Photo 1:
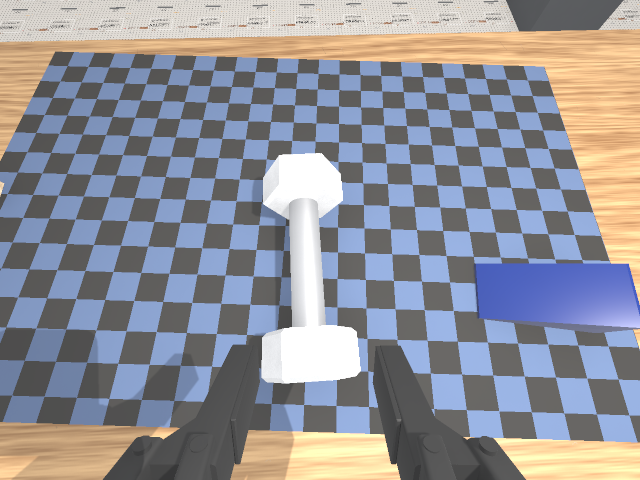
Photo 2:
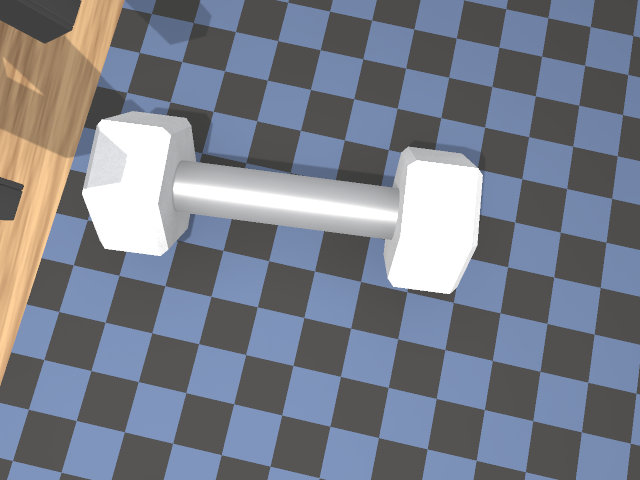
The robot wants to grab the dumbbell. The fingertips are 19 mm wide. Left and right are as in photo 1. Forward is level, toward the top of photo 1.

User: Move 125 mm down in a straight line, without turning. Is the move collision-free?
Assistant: No.
